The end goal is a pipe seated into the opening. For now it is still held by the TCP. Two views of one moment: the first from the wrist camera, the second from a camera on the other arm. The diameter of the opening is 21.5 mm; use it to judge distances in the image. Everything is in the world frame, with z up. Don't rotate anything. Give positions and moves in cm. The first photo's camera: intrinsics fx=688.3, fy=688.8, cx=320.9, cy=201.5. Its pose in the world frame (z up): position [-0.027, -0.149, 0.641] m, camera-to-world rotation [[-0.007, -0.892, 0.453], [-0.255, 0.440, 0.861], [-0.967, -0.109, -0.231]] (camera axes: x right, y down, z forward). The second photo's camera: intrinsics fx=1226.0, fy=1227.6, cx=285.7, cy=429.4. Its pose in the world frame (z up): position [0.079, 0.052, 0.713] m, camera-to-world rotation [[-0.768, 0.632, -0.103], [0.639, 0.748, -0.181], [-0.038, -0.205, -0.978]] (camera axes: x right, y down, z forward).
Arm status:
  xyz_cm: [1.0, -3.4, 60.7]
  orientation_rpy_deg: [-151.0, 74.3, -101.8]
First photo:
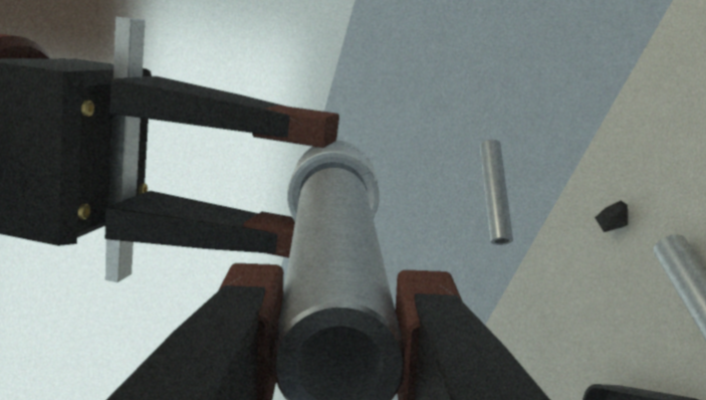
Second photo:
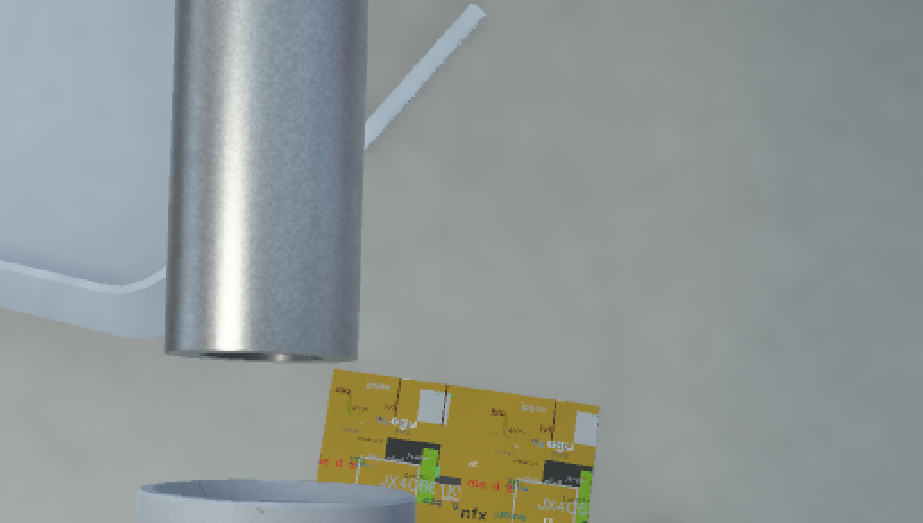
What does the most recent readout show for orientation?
[-151.0, 74.3, -101.8]
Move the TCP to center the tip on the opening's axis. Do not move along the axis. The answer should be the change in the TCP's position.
[-0.1, 0.1, 0.0]
